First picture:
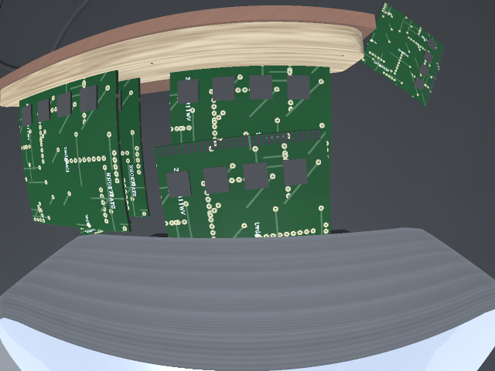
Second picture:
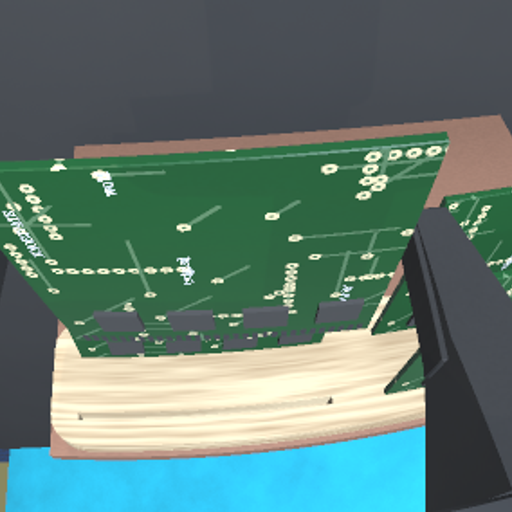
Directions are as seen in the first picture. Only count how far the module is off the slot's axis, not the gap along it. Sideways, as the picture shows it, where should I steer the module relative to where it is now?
Further right
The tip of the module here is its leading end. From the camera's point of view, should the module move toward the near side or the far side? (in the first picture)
Toward the near side.
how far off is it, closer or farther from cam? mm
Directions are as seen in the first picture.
farther, 10.2 mm
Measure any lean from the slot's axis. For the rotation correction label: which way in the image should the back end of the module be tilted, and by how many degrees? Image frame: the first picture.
Left, 4.6°
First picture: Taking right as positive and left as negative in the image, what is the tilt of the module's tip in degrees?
-4.6°
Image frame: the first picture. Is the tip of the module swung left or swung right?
It's swung left.
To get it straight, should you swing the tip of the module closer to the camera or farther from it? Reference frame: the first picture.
closer
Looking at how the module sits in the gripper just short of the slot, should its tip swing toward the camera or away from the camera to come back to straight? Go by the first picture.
Its tip should swing 4.7° toward the camera.
